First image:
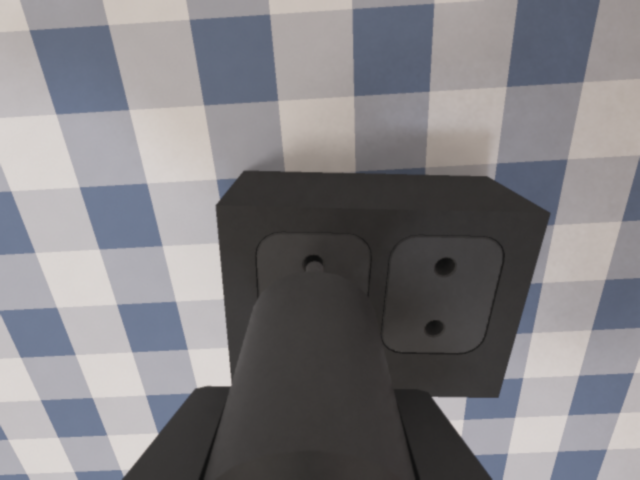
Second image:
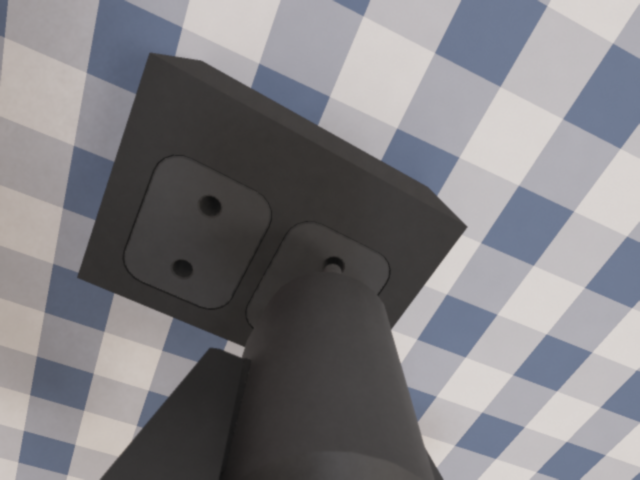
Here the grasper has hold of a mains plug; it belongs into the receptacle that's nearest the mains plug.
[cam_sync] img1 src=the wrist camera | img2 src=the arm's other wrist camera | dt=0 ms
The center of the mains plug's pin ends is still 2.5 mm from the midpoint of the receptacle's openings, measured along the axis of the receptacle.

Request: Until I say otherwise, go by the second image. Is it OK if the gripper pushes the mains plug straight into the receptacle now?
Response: Yes. It's lined up and straight, so guide it straight in.
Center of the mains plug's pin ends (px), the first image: [314, 301]
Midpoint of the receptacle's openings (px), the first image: [312, 296]
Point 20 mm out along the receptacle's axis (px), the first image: [311, 346]
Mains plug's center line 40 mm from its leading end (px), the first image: [311, 437]
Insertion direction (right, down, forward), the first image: [0.00, -0.40, 0.92]
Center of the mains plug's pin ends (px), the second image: [314, 299]
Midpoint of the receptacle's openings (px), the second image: [315, 294]
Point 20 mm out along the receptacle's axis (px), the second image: [315, 343]
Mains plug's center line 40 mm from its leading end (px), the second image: [311, 435]
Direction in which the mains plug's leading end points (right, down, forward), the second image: [0.00, -0.40, 0.92]
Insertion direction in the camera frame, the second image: [0.00, -0.40, 0.92]
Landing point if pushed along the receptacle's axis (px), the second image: [314, 294]
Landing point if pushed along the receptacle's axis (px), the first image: [314, 296]
